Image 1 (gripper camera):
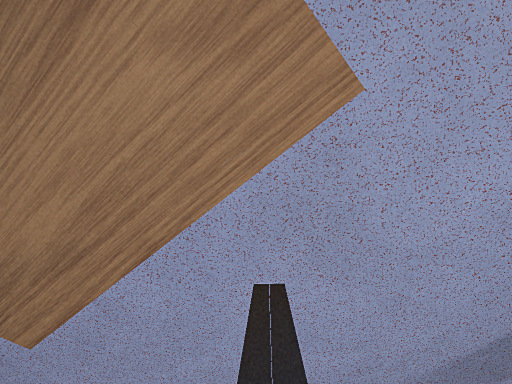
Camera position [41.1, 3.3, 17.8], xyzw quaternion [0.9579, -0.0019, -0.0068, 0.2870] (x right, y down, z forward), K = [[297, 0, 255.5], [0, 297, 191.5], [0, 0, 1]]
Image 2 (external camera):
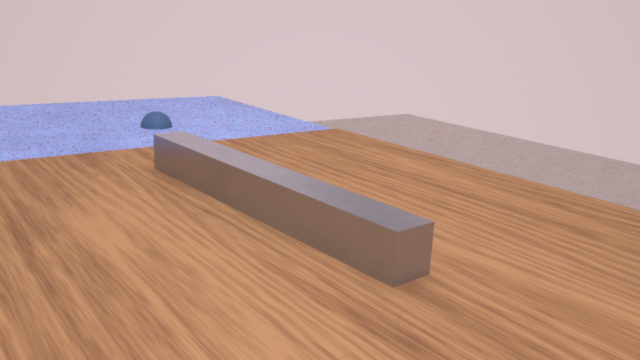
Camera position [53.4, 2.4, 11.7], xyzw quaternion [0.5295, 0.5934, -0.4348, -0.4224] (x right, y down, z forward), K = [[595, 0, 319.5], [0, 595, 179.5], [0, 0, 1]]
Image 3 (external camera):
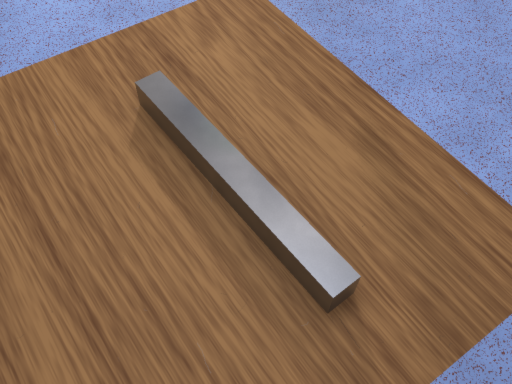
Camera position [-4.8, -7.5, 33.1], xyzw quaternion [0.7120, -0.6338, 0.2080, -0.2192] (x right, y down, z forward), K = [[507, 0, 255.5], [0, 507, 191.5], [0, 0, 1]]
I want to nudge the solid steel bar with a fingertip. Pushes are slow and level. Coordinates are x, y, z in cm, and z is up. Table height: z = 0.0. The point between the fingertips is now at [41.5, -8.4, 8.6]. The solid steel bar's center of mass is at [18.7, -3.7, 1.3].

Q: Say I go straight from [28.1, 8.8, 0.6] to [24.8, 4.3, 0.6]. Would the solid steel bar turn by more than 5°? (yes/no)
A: no
